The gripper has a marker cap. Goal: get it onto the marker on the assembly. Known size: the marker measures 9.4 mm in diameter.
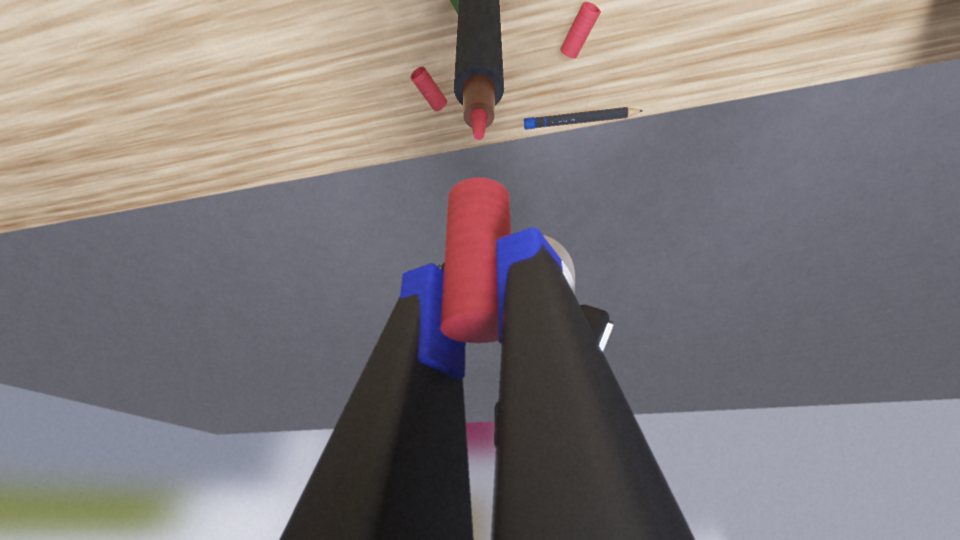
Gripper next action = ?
It's lined up and straight, so guide it straight on.
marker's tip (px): (478, 135)
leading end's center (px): (478, 199)
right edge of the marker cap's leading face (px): (509, 199)
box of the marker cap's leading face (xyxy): [448, 176, 509, 218]
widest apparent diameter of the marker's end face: 11 px
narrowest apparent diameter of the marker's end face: 9 px
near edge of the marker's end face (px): (478, 131)
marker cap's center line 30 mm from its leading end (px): (478, 317)
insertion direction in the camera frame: [0.00, -0.84, 0.54]
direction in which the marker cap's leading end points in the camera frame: [0.00, -0.84, 0.54]
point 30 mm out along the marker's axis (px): (478, 225)
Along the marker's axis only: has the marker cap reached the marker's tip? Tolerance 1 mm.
no
